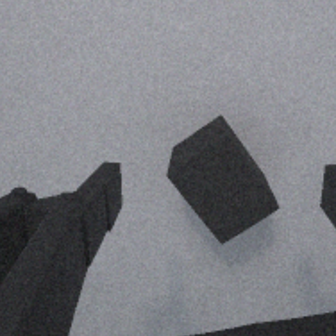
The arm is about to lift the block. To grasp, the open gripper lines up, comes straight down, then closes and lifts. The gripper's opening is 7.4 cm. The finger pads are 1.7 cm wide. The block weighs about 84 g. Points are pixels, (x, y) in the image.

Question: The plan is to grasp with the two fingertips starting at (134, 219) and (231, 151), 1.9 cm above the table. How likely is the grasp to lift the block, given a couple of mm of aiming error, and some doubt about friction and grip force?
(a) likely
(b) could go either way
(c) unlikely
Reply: c
